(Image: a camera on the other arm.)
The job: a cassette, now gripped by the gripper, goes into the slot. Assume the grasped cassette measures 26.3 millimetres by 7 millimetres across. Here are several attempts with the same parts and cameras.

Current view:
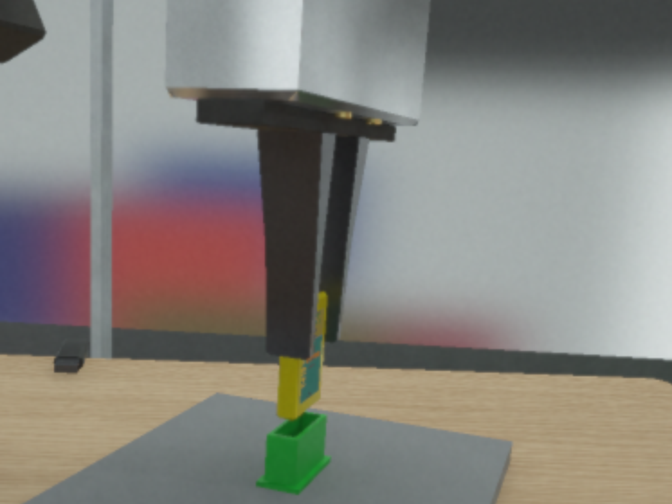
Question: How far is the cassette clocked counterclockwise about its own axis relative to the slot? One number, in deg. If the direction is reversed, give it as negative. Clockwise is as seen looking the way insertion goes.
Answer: 0

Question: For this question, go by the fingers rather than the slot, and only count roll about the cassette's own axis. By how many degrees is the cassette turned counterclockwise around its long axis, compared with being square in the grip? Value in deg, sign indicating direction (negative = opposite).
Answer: 0

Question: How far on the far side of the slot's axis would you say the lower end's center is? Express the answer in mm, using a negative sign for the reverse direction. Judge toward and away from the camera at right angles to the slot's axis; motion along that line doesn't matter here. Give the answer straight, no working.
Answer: 0.0

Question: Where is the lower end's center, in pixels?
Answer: (298, 409)

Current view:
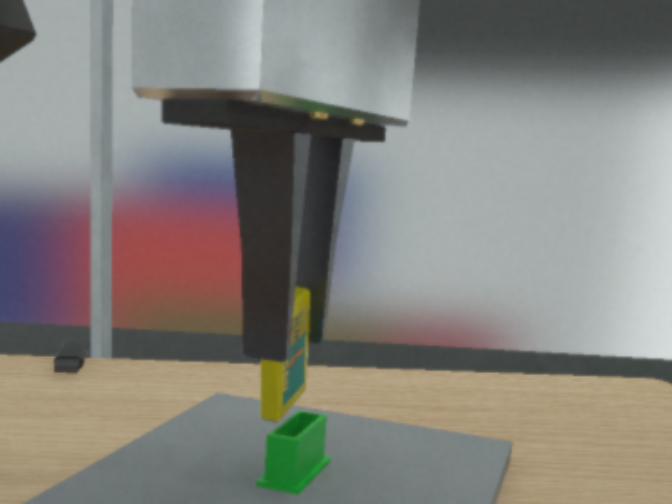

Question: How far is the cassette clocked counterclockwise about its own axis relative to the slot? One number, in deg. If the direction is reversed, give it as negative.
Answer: -1

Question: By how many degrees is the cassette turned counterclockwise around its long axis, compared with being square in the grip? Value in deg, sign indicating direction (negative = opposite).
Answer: 1

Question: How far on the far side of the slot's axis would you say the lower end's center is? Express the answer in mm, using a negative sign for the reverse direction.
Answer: 3.8

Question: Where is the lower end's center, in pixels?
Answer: (283, 405)

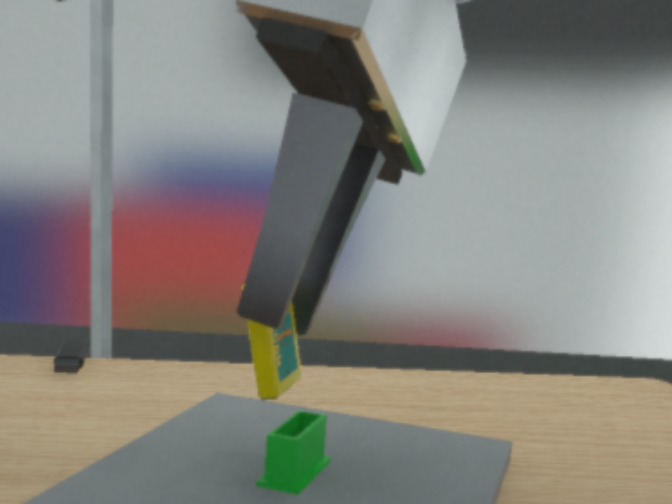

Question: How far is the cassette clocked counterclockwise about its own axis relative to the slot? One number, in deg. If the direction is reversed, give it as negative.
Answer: 2

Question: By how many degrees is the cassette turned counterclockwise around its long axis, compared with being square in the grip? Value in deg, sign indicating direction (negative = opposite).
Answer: -5

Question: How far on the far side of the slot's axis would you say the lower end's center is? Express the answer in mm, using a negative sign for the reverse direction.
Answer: 0.9

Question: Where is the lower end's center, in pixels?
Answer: (281, 390)

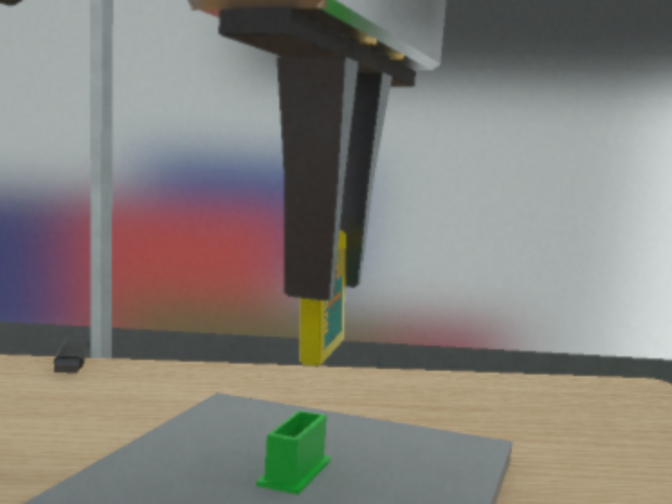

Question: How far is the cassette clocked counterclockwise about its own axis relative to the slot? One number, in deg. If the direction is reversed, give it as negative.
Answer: 0

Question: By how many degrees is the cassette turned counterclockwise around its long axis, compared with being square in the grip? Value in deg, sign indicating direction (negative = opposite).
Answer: 0

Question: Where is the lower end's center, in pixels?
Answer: (322, 353)

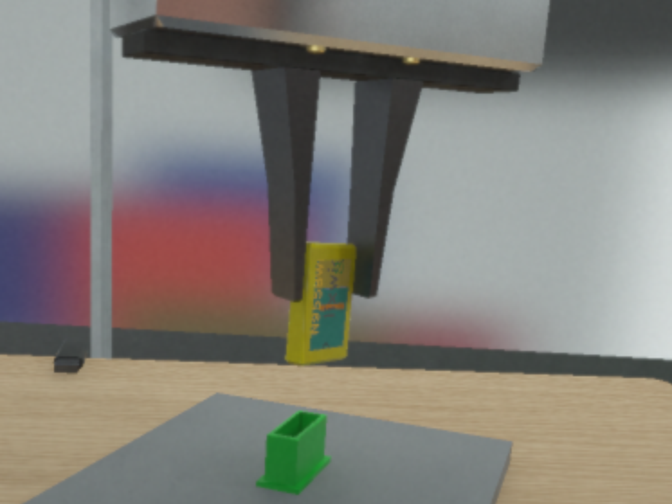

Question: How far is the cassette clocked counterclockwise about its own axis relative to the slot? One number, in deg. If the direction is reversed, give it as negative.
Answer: -17

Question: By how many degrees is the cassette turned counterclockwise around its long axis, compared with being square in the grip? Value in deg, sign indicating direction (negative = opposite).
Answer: 21

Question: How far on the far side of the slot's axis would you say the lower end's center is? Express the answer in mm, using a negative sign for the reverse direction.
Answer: -1.5

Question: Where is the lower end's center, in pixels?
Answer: (316, 361)

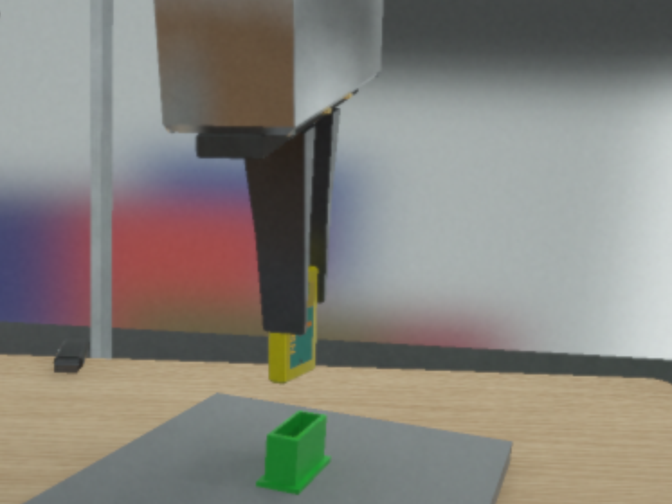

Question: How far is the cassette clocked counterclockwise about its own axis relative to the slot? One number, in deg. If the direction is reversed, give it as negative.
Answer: -5

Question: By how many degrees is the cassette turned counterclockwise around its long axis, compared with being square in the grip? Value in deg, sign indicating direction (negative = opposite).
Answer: -11

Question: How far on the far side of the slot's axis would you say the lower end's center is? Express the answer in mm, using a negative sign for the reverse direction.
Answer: 20.7

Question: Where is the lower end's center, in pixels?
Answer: (292, 376)

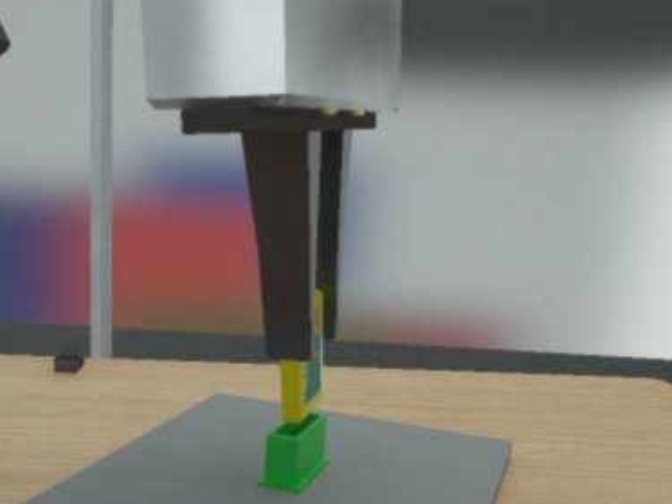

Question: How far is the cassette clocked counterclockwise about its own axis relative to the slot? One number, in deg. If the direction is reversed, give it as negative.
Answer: 2

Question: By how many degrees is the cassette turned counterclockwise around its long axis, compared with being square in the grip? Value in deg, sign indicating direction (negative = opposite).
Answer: 0

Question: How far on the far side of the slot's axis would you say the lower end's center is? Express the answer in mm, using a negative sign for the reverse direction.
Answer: -3.8

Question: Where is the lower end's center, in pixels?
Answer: (302, 411)

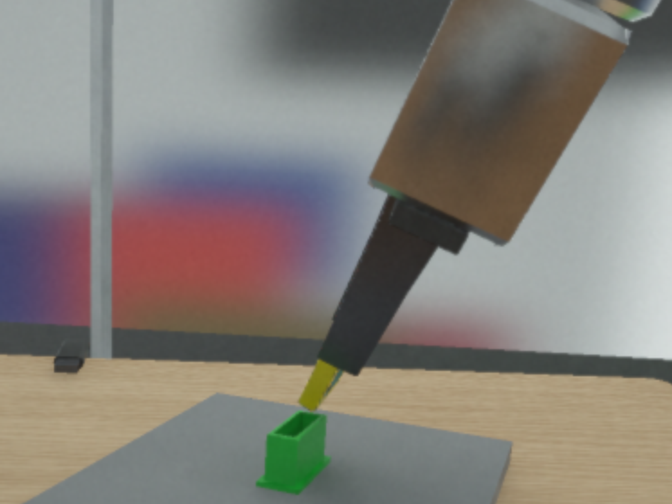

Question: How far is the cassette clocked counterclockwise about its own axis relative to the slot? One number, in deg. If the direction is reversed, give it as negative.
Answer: 1

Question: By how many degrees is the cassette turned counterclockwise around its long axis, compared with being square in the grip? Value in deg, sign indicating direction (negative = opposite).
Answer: -11

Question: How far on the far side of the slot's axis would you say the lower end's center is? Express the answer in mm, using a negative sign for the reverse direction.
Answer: 14.7

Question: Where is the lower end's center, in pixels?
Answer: (317, 394)
